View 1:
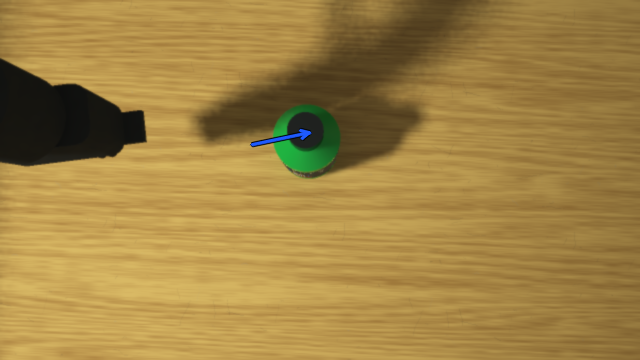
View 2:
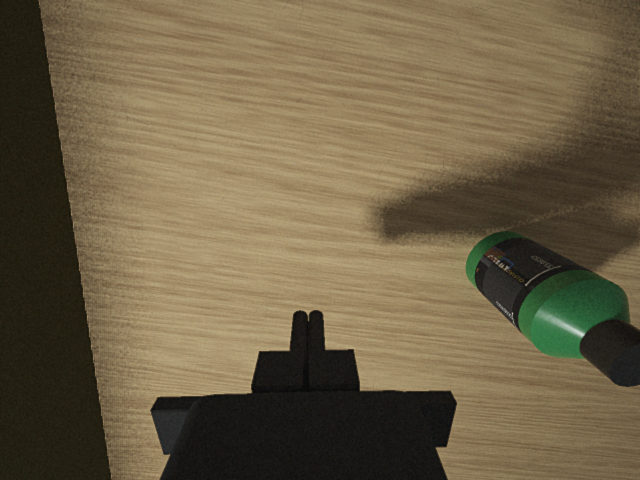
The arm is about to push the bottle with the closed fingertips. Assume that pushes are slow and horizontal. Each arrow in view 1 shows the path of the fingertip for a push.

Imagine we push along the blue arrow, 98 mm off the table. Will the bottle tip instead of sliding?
Yes.
